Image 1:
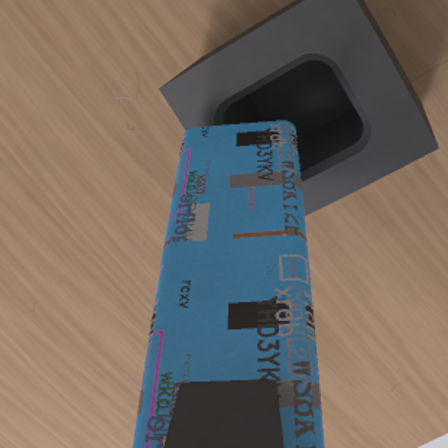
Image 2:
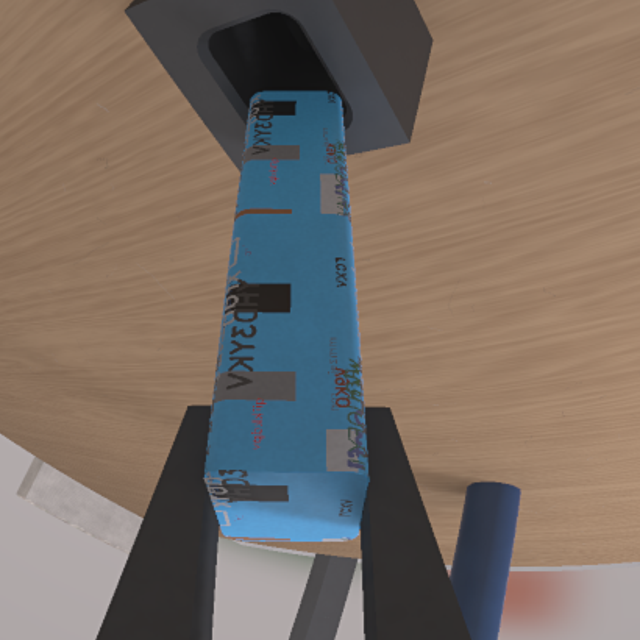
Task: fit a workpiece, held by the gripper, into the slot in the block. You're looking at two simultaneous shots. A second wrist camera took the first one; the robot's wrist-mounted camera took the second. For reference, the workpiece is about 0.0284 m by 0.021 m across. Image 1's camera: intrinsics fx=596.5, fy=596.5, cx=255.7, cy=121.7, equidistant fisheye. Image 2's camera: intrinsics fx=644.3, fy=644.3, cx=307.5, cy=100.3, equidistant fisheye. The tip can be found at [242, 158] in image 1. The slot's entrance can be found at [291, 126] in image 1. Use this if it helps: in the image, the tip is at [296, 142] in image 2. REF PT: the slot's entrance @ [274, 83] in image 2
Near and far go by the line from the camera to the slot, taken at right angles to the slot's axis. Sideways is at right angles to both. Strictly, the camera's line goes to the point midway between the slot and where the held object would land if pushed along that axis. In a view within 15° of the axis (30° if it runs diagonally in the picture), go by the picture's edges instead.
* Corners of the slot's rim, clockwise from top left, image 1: [213, 115], [321, 53], [371, 138], [263, 193]
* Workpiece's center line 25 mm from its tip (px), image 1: [240, 223]
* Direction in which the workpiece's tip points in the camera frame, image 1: [0.00, -0.53, 0.85]
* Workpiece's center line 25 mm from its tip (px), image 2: [294, 213]
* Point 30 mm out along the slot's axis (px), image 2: [228, 173]
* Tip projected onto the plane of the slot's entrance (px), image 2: [302, 127]
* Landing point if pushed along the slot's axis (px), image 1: [246, 151]
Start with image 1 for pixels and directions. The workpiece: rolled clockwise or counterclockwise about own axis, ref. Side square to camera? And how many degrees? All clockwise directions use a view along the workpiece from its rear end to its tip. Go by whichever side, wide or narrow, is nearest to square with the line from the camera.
7.7° counterclockwise
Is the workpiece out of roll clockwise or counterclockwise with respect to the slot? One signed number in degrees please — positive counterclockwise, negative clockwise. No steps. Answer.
-27.9
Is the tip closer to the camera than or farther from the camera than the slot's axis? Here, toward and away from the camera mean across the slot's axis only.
Farther
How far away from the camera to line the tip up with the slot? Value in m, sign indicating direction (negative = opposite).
-0.0115
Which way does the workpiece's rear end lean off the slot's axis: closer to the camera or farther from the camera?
Farther
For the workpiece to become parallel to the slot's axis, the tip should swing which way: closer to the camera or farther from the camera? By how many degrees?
10.7° farther
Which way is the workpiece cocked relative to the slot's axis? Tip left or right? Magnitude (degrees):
14.4° left
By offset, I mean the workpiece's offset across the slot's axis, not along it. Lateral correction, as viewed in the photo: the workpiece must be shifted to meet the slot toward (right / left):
Right
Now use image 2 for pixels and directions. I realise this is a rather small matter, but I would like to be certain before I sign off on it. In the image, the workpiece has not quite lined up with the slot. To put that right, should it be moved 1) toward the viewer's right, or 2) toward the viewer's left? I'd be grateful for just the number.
2
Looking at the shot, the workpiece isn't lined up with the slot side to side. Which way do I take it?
Left
